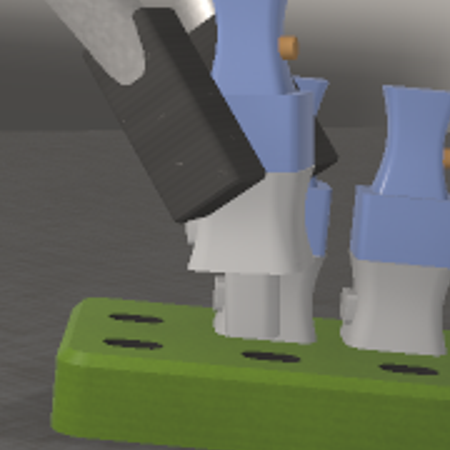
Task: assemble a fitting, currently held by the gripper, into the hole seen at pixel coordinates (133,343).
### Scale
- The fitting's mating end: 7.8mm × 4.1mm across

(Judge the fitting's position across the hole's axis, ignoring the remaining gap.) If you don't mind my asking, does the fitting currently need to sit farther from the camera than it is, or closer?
farther
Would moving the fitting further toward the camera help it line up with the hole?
No
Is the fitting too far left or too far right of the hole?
right
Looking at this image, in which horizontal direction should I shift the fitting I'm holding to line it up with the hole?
To the left.
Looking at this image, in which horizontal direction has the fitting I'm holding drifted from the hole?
To the right.
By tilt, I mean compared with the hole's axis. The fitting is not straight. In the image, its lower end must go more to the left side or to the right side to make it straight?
left
